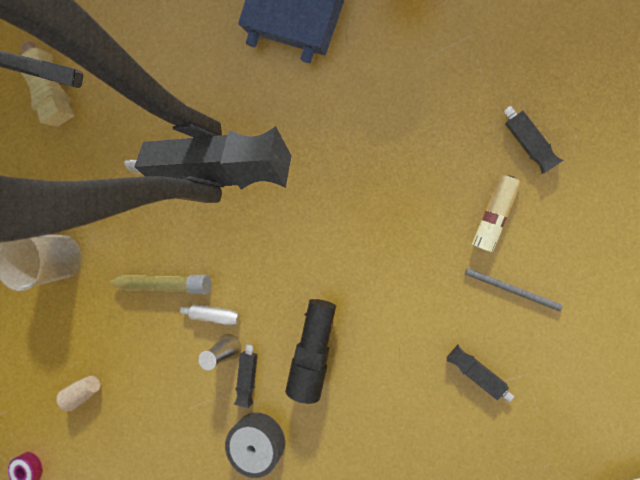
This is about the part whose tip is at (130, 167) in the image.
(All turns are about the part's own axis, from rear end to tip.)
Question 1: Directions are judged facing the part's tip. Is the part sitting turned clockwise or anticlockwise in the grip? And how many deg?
Anticlockwise, 25 deg
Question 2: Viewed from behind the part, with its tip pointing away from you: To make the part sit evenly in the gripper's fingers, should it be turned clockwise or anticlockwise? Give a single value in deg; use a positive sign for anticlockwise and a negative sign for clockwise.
+25
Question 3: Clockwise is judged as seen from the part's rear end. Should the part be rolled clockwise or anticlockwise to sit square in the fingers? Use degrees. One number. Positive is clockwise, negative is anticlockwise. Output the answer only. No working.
-25
